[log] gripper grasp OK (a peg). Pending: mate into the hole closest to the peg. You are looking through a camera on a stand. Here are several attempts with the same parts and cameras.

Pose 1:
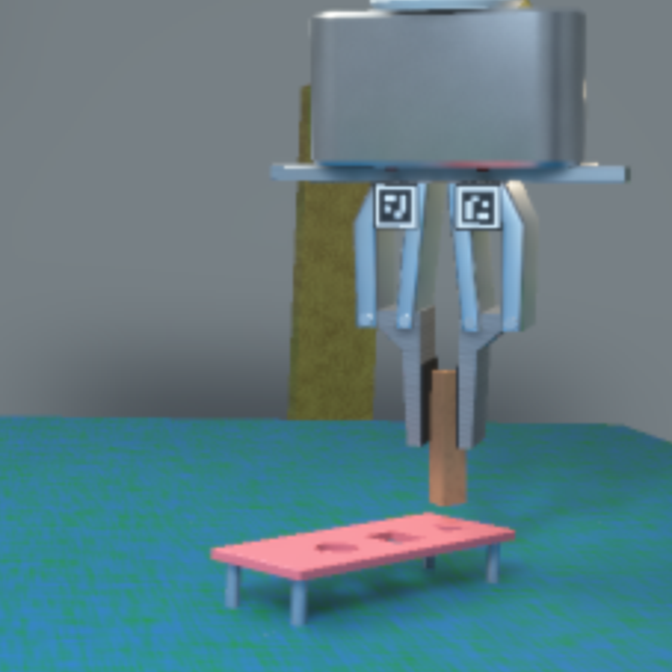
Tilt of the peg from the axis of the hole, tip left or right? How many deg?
Right, 2 deg
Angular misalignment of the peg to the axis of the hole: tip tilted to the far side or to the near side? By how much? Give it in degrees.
Near side, 2 deg

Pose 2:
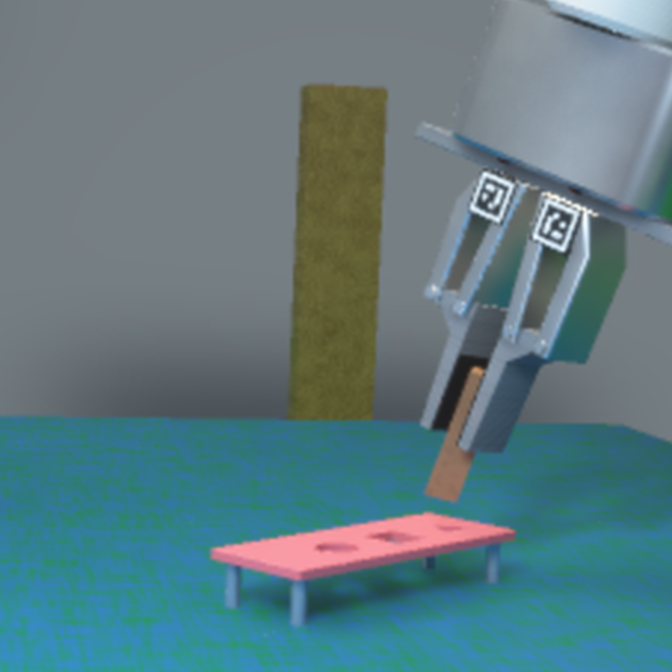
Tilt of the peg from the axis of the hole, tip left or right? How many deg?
Left, 18 deg
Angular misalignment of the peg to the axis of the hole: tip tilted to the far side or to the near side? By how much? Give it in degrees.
Far side, 6 deg

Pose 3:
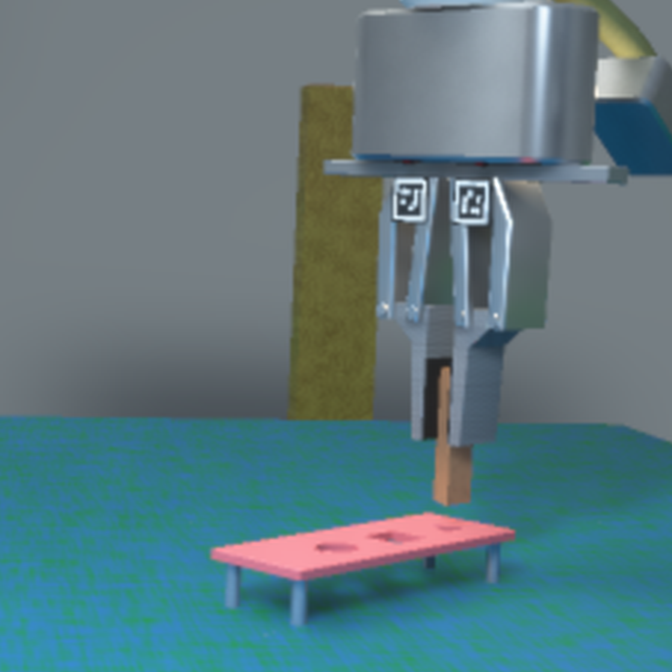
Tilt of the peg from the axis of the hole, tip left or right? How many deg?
0 deg
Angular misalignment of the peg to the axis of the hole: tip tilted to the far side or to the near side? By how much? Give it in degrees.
0 deg

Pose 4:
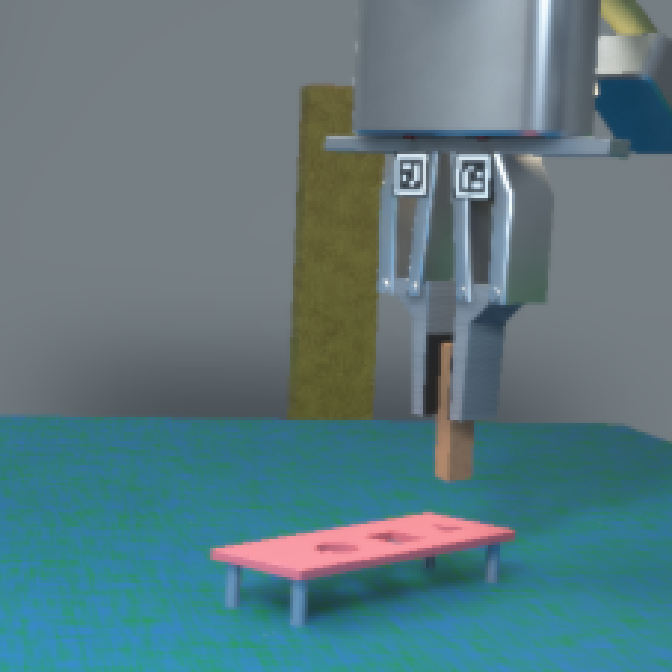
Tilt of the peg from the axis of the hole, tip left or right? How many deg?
0 deg
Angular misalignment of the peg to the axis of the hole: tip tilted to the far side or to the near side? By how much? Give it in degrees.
0 deg

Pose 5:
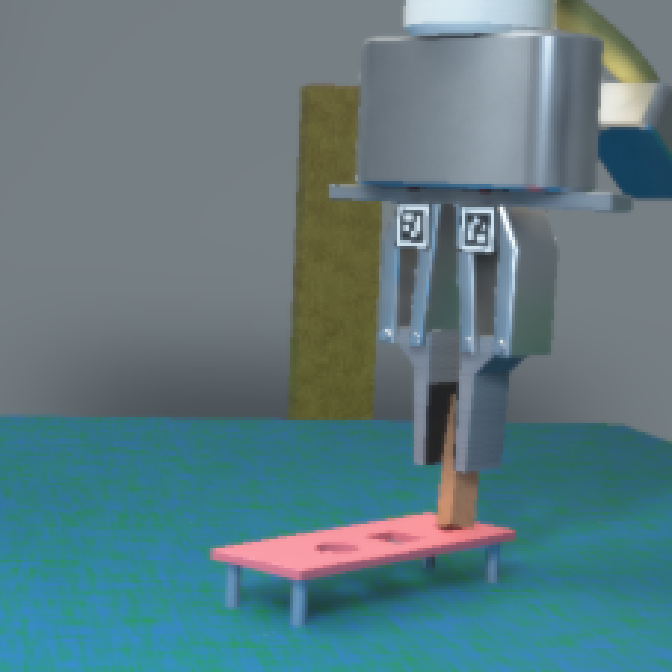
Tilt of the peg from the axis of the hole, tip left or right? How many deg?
Left, 3 deg
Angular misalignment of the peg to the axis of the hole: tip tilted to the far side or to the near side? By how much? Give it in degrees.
Near side, 16 deg

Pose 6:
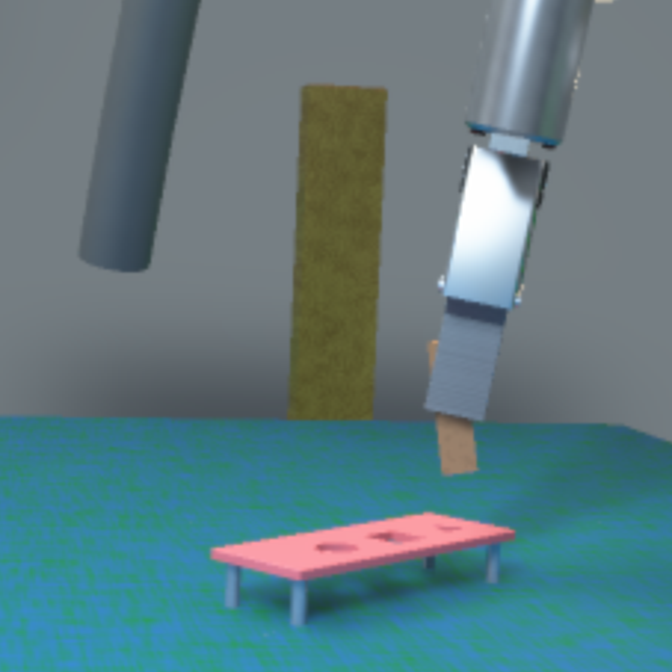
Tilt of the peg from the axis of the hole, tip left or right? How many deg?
Right, 9 deg
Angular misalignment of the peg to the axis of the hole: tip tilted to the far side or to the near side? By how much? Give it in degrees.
Near side, 2 deg
